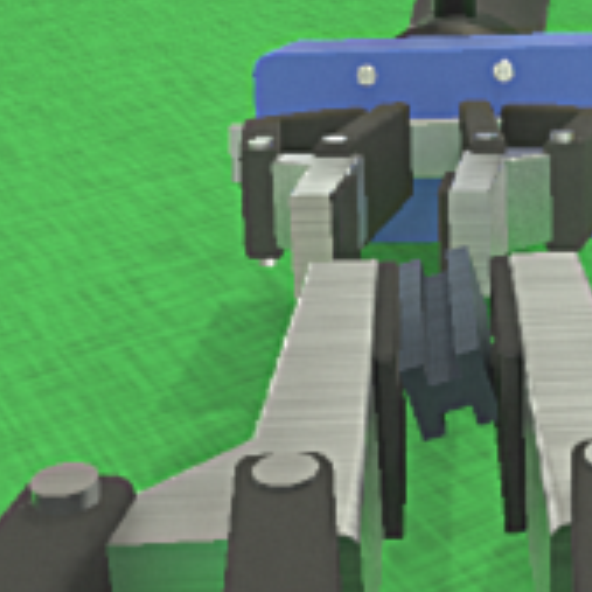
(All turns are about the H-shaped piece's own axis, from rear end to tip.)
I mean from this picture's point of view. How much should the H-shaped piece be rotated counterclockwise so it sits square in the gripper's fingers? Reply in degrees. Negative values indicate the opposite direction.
-14
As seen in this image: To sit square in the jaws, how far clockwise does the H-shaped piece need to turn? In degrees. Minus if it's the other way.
14
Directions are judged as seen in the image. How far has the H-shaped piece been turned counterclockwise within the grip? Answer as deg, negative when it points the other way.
14
